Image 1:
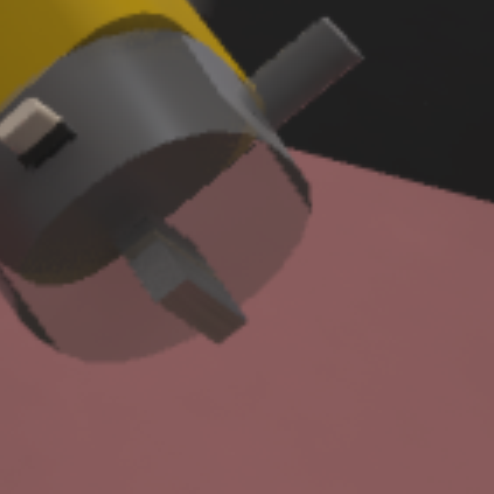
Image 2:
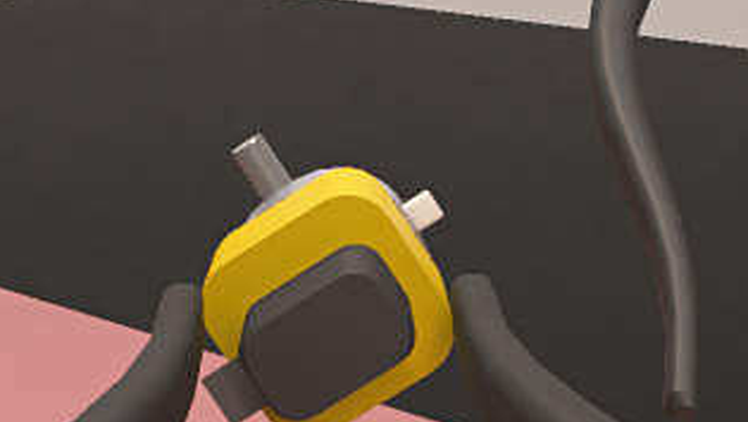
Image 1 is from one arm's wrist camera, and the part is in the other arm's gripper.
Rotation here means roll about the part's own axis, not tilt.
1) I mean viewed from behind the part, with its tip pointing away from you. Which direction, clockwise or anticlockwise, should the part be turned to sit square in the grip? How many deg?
clockwise, 31°
